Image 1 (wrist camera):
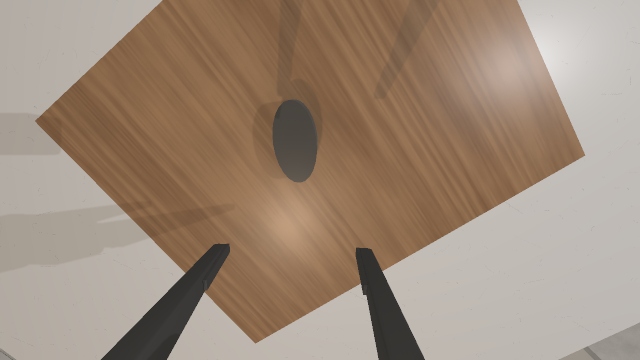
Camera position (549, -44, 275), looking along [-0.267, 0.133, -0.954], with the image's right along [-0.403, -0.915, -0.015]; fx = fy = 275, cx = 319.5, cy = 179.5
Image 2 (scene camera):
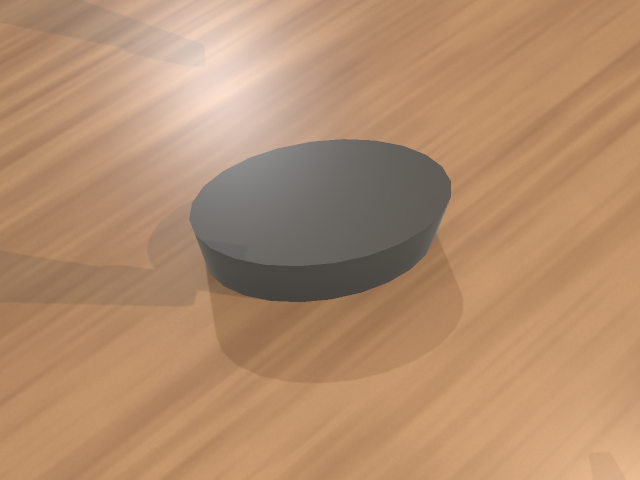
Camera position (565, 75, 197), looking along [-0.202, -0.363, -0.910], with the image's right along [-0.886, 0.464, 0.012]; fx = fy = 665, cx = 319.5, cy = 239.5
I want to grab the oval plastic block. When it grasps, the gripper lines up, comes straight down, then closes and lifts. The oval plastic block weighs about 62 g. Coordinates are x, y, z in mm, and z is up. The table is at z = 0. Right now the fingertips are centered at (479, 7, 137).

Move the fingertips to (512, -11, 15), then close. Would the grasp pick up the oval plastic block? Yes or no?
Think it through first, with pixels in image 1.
Open fingertips: (271, 145) and (346, 147)
Their height above the table: 15 mm
Way in: clear.
The fingers overlap it by 15 mm from their tips.
Width at the pads: 39 mm
Once gripped, the pads press on it about 5° from head-on.
Weight: about 62 g
Center of mass: (296, 140), 5 mm horizontally from the middle of where it's gripped
The pads can hold that.
Answer: Yes

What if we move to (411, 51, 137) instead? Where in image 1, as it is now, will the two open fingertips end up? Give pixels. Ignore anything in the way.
(221, 354) and (330, 357)

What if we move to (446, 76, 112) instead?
(179, 298) and (278, 301)

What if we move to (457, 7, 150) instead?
(242, 292) and (373, 296)

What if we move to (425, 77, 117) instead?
(190, 326) and (289, 329)
